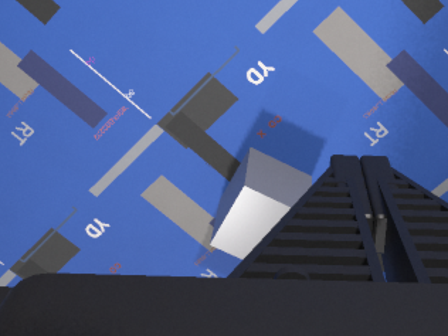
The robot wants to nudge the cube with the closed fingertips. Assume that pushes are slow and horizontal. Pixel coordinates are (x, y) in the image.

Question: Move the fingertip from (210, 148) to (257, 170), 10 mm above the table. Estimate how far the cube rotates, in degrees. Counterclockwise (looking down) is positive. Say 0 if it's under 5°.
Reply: -40
